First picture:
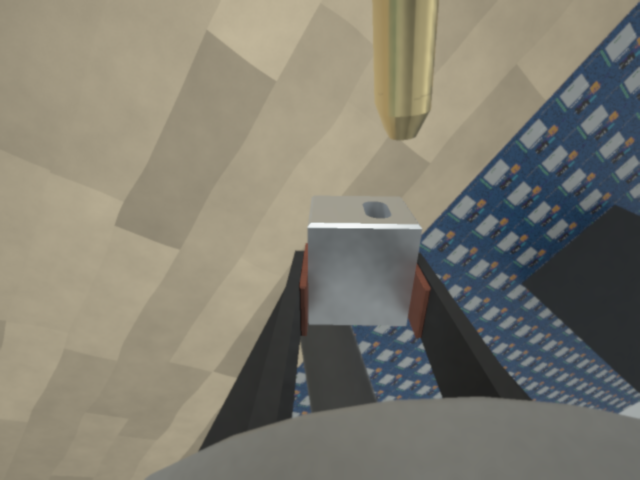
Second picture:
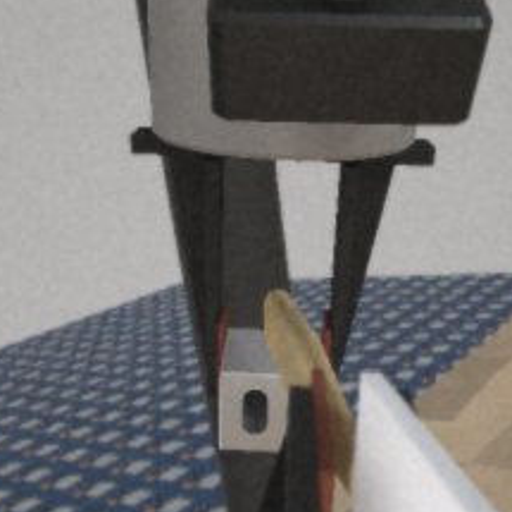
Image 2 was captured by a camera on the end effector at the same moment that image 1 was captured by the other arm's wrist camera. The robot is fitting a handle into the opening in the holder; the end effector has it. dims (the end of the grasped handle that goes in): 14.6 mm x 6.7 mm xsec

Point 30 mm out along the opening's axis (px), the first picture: (385, 109)

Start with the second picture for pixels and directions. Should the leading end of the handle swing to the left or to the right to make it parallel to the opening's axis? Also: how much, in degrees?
7.0° right

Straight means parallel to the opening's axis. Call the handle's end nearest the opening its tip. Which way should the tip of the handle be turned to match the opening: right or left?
Right
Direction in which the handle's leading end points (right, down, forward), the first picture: [0.12, 0.82, 0.56]
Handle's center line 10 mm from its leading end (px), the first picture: (401, 58)
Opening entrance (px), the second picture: (254, 412)

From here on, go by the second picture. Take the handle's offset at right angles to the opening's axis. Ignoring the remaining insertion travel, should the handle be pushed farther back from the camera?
Yes.

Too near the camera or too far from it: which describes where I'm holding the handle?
Too near the camera.
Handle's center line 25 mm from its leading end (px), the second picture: (288, 339)
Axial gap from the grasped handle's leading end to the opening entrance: 29 mm
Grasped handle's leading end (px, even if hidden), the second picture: (275, 314)
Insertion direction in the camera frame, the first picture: [-0.01, 0.89, 0.45]

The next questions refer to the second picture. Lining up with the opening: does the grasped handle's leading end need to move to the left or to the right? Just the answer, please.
Left

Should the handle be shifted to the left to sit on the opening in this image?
Yes
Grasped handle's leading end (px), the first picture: (399, 132)
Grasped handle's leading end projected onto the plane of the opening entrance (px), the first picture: (382, 286)

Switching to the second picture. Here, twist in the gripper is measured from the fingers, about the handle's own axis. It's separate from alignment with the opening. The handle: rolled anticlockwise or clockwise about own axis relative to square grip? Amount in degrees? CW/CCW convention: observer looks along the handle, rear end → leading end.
0.5° anticlockwise
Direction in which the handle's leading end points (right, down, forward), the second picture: [-0.11, -0.28, 0.95]
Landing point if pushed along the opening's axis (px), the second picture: (277, 279)
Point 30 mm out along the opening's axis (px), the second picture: (250, 463)

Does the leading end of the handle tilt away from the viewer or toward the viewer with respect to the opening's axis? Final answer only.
Away

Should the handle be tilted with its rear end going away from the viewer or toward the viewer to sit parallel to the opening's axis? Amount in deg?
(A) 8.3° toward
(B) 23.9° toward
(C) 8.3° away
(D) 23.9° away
C
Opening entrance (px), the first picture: (376, 209)
